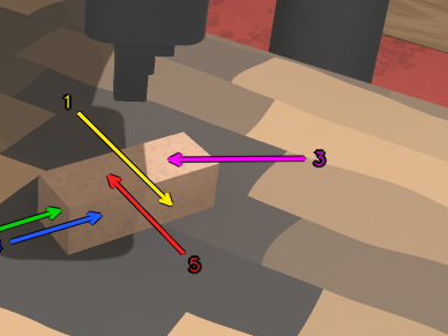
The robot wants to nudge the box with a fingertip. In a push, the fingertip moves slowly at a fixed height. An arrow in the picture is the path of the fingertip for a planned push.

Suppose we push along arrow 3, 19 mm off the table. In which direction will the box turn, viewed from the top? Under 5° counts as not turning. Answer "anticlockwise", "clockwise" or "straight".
anticlockwise
